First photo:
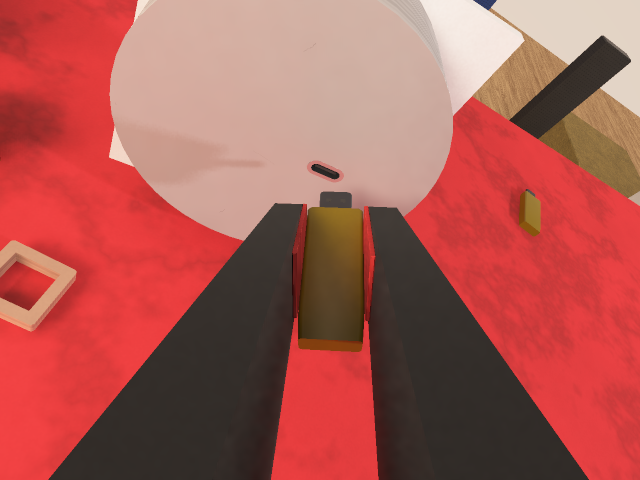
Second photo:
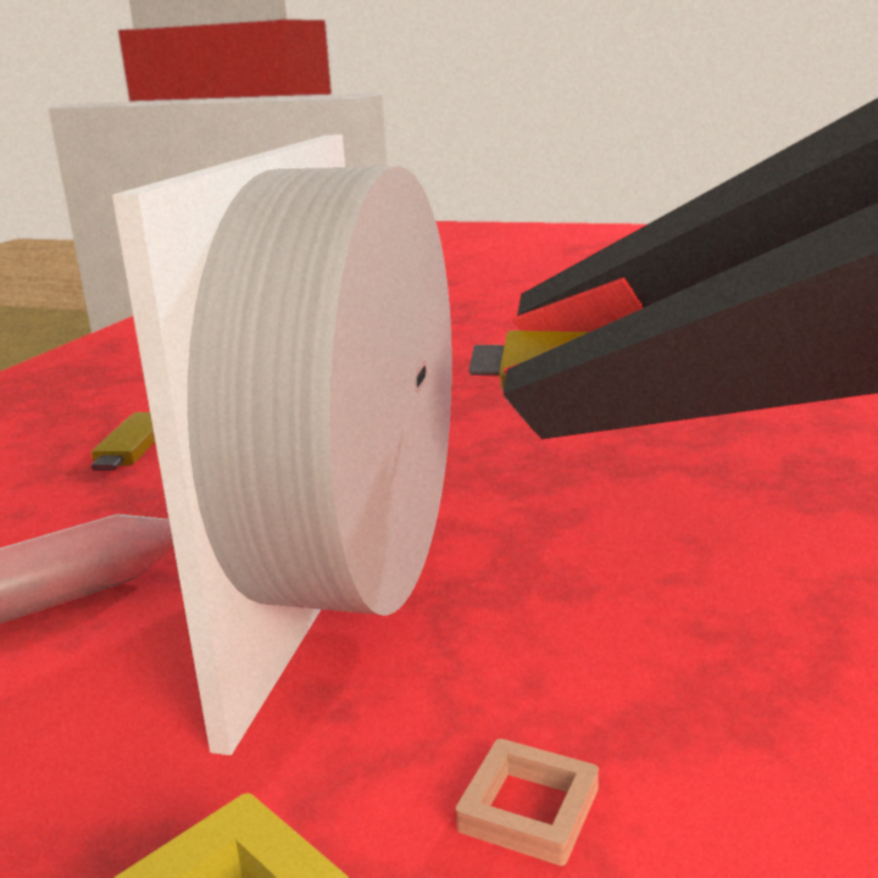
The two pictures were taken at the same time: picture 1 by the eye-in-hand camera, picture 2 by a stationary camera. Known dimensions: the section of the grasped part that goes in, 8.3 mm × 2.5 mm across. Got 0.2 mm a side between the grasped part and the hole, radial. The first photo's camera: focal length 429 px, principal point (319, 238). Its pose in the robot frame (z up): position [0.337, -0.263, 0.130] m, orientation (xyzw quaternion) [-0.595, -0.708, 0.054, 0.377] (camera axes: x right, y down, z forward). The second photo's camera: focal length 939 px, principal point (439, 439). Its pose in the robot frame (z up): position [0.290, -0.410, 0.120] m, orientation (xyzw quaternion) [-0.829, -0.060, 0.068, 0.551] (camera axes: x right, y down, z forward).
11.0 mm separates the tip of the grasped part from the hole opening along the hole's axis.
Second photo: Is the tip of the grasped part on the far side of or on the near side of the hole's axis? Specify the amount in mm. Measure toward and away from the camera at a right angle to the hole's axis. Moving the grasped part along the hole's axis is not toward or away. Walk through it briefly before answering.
The second photo: leading end at (471, 359), hole at (421, 376)
The first photo: leading end at (336, 194), hole at (325, 171)
Let g be the gap along the axis, d the offset away from the second photo's camera, and s the offset downward in the second photo
s ≈ -3.9 mm
In the second photo it looks 10.8 mm out along the axis: 0.97 g + 0.25 d = 10.8
In the first photo it looks 3.1 mm across the axis (right is positive): 0.71 d - 0.7 s = 3.1
Solving: g = 11.0 mm, d = 0.5 mm
Answer: far side, 0.5 mm
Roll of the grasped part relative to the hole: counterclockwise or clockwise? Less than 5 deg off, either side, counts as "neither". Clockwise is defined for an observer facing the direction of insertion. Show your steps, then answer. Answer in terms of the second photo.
Across its leading end, its midline runs from (468, 373) to (474, 346)
Matched to the hole, that would run from (468, 365) to (475, 353)
So it's rolled about 28° counterclockwise
Answer: counterclockwise
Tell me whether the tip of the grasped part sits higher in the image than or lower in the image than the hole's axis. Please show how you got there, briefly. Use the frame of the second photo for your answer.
Leading end at (471, 359), hole at (421, 376)
Gap along the axis ≈ 11.0 mm
Pushed straight in, it lands at (422, 358)
Its miss has a component of 18.1 px toward the top of the picture
Scale that way ≈ 4.64 px/mm
Offset = 18.1 / 4.64 = 3.9 mm
Answer: higher
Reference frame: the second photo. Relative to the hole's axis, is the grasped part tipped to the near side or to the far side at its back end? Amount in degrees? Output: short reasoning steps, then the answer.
If it were straight, the grasped part would be seen about 79° from end-on
It's seen about 79° from end-on
Its back end leans 79 - 79 = 0°
Answer: 0 deg
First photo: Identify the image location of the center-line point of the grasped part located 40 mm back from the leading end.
(330, 335)
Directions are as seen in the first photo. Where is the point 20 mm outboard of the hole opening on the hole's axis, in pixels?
(322, 225)
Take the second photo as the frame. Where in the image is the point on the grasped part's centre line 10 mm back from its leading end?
(518, 360)
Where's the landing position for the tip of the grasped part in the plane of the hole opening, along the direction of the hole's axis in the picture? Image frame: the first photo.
(337, 165)
